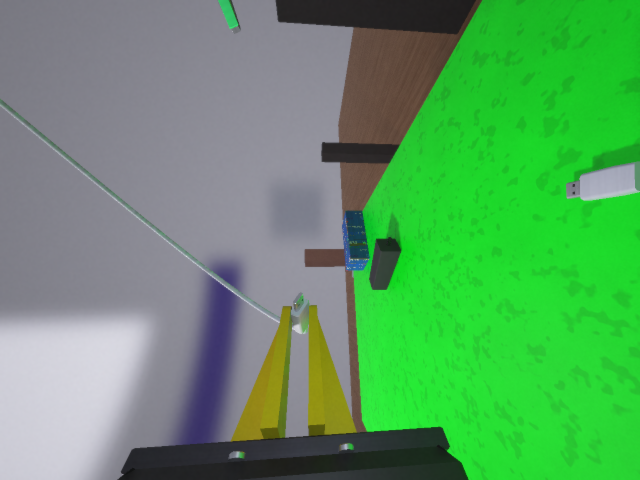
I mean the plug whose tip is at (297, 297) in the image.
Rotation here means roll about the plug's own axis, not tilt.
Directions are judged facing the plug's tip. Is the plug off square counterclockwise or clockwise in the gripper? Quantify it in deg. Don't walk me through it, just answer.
28.6° clockwise
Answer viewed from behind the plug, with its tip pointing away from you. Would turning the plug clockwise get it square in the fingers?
yes
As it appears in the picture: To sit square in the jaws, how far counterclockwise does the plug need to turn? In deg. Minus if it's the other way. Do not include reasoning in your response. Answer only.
+28.6
